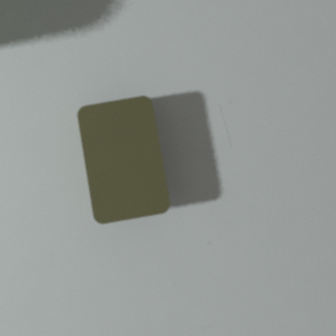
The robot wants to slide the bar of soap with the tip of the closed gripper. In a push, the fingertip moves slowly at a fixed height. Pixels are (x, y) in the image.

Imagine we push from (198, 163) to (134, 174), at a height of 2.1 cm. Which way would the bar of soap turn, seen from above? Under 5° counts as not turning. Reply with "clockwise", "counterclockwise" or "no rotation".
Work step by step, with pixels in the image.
In the image, it goes mostly left.
The center of mass is at (124, 158).
The push's line passes below the center of mass.
Pushing left, below the center of mass, turns it clockwise.
Answer: clockwise
